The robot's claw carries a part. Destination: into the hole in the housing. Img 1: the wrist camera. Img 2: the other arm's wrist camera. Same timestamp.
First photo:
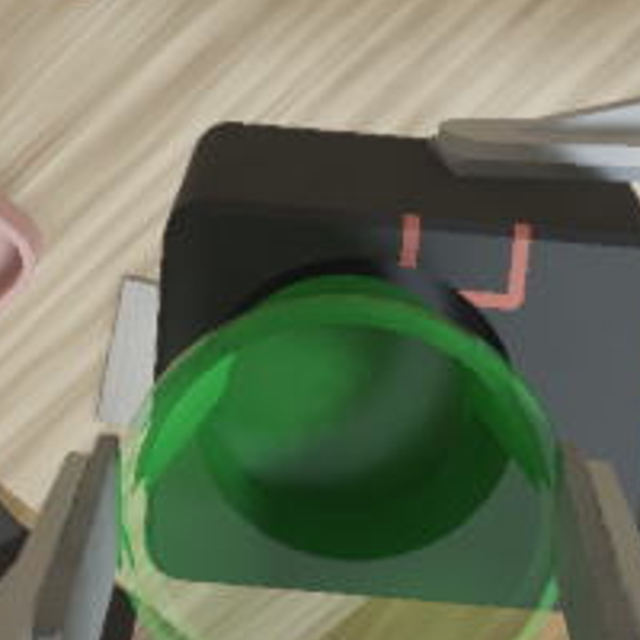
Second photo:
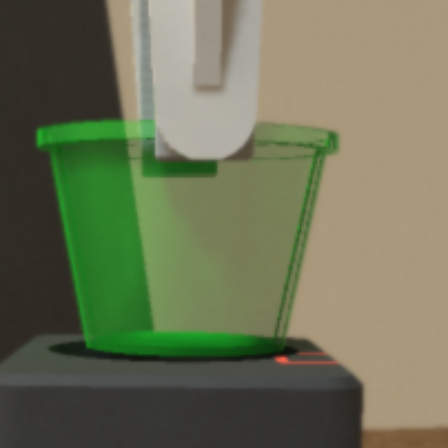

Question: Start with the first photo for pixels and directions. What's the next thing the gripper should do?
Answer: It's lined up and straight, so guide it straight in.
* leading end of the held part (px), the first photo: (343, 398)
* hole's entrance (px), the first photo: (355, 412)
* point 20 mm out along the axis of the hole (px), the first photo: (356, 501)
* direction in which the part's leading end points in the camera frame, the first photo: [0.02, -0.24, 0.97]
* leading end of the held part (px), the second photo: (184, 346)
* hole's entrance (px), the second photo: (173, 348)
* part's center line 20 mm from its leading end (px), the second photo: (187, 192)
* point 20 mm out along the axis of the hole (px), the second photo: (175, 193)
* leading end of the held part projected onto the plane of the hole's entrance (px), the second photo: (184, 347)
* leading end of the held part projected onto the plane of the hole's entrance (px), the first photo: (343, 397)
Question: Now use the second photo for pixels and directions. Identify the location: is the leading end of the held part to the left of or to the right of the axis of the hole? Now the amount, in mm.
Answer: right, 1.5 mm
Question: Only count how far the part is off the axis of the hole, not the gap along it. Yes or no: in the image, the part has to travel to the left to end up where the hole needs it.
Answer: Yes
